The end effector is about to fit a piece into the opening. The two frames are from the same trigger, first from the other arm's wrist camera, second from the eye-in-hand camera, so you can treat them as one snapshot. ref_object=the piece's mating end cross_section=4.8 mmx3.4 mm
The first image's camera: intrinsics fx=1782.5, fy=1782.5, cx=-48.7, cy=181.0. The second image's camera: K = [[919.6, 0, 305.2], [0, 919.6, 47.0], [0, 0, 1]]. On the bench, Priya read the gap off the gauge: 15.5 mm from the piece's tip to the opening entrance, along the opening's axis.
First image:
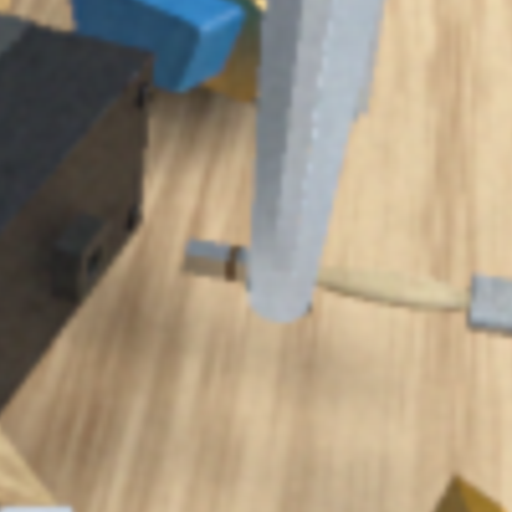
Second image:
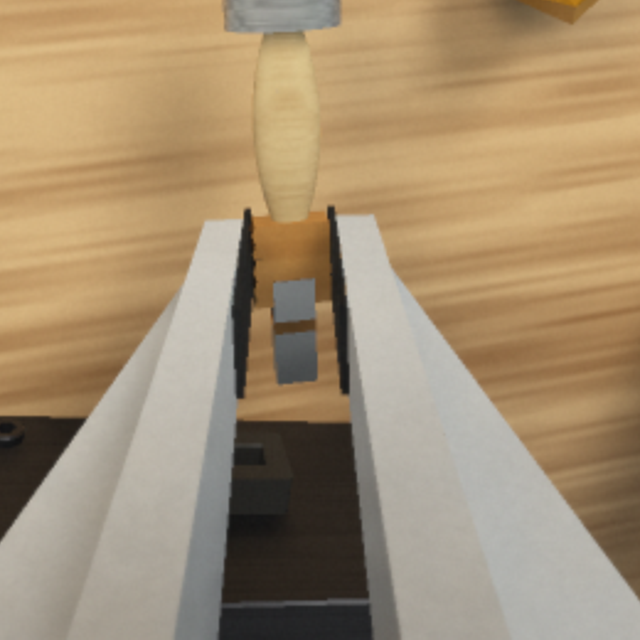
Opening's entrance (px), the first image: [94, 262]
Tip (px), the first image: [185, 255]
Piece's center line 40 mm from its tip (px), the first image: [457, 299]
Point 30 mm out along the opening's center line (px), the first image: [277, 315]
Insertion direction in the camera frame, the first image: [-0.89, -0.25, 0.37]
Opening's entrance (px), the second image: [243, 454]
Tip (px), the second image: [295, 375]
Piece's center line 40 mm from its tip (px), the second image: [283, 42]
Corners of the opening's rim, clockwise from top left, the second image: [220, 444], [261, 445], [266, 464], [224, 464]
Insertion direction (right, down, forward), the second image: [-0.15, 0.98, 0.15]
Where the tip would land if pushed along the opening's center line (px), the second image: [276, 494]
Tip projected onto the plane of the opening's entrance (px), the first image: [90, 228]
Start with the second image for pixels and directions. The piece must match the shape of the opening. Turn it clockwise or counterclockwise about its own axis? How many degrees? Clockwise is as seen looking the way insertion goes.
Counterclockwise, 3 degrees
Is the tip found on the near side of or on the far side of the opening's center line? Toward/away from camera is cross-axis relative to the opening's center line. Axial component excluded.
Near side
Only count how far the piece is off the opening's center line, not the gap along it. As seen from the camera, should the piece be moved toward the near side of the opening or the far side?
far
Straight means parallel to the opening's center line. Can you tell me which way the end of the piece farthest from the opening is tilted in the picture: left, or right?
Left
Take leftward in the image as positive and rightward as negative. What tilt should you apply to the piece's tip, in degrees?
10°
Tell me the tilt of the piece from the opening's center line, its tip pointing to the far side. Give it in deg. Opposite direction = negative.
3
